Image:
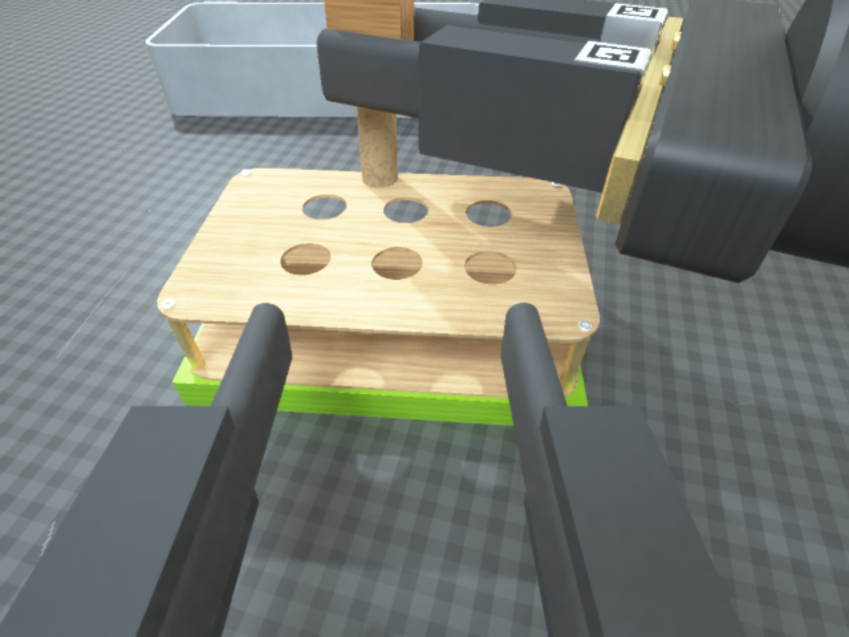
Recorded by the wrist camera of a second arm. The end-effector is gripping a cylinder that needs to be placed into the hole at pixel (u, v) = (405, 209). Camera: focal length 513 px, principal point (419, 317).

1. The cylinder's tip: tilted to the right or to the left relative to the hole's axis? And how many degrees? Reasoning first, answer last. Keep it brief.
Tip at (379, 178)
50 mm back along its center line: (373, 52)
If it were straight, that would be at (371, 54)
The difference has a component of 2.4 px to the right
At about 2.79 px/mm, that's 2.4 / 2.79 = 0.9 mm
Its back end leans asin(0.9 / 50) = 1° that way, so its tip points to the left
So: Left, 1 degree
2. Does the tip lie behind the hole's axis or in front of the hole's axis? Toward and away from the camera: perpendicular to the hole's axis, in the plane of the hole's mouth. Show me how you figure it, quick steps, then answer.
Tip at (379, 178), hole at (405, 209)
Gap along the axis ≈ 0.4 mm
Pushed straight in, it lands at (379, 179)
Its miss has a component of 31.2 px away from the viewer
Scale that way ≈ 1.33 px/mm
Offset = 31.2 / 1.33 = 23.5 mm
So: Behind
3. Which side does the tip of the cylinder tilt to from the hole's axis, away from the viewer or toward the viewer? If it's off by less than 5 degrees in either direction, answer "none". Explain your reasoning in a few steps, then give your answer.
If it were straight, the cylinder would be seen about 59° from end-on
It's seen about 61° from end-on
Its back end leans 61 - 59 = 2° away from the viewer, so its tip points toward the viewer
So: none
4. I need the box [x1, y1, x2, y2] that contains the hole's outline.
[383, 197, 428, 223]
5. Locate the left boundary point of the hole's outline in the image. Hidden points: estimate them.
(383, 210)
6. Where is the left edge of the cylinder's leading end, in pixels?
(362, 179)
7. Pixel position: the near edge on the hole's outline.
(406, 223)
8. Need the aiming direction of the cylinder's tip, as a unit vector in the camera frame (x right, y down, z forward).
[-0.01, 0.72, 0.69]
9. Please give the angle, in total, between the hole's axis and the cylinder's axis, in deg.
2 degrees
